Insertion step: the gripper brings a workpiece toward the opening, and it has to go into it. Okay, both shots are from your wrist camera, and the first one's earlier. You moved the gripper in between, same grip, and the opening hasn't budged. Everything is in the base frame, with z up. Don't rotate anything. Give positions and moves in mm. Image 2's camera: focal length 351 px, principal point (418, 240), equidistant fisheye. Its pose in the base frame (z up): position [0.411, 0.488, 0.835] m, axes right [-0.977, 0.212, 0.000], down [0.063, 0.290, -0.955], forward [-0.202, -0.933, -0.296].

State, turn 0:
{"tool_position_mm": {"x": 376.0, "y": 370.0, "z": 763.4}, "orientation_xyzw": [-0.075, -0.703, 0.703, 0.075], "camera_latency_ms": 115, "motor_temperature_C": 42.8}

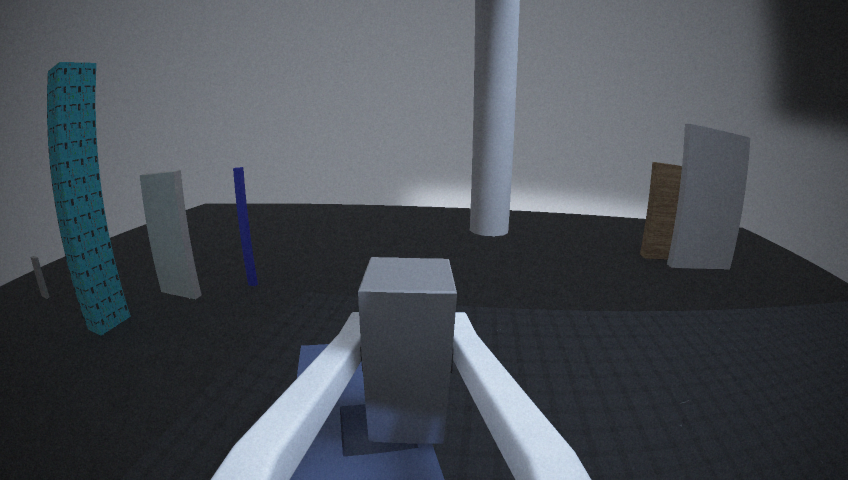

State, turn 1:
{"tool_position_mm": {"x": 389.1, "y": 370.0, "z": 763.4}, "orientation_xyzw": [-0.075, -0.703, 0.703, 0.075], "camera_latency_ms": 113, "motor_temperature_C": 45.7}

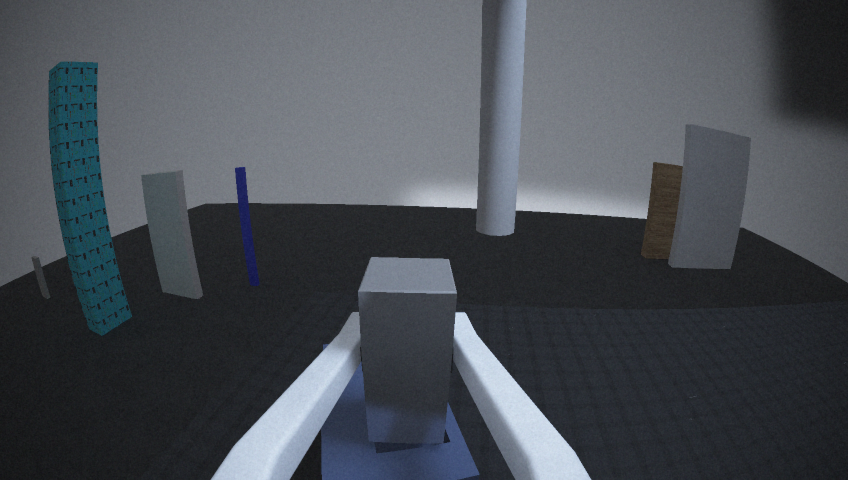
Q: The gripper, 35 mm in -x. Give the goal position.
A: {"x": 354.1, "y": 370.0, "z": 763.4}
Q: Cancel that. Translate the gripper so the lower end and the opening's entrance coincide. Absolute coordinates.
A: {"x": 389.3, "y": 370.3, "z": 761.1}
